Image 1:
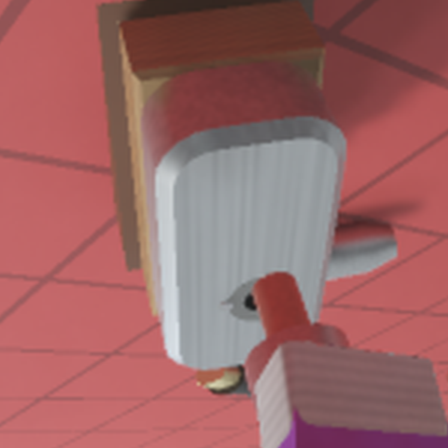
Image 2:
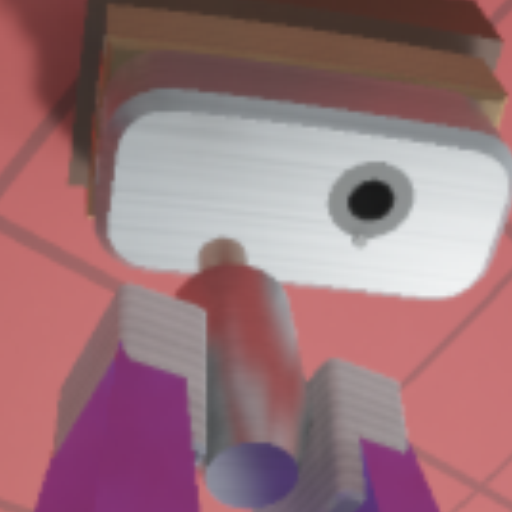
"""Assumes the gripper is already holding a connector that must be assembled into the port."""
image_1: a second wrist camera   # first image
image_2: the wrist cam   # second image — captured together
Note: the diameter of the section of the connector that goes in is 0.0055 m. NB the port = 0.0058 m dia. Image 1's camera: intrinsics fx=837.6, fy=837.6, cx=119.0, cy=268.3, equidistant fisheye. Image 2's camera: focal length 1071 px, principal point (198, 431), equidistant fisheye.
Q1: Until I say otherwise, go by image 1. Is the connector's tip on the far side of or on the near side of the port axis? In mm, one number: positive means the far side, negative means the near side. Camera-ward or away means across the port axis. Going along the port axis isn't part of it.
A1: -18.8

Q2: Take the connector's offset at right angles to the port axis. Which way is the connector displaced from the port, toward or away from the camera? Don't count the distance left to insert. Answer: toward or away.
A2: toward

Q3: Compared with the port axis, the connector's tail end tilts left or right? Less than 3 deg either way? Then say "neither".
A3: neither

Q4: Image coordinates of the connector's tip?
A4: (272, 281)

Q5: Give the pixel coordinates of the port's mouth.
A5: (263, 298)

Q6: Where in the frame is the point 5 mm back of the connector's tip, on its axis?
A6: (283, 314)

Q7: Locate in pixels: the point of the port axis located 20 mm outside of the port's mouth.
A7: (298, 415)

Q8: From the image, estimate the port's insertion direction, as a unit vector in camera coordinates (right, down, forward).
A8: [-0.14, -0.76, 0.64]

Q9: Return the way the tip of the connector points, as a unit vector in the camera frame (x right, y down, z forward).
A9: [-0.14, -0.76, 0.64]

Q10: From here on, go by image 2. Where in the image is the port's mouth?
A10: (371, 200)

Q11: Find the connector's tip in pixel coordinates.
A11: (221, 254)

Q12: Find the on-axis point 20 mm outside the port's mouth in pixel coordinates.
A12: (407, 298)

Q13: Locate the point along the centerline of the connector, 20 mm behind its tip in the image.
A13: (237, 371)

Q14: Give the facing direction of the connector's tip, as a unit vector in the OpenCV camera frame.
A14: [-0.06, -0.67, 0.74]

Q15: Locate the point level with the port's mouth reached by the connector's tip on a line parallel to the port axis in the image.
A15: (213, 202)

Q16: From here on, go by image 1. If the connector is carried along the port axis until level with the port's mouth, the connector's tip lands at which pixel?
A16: (250, 214)
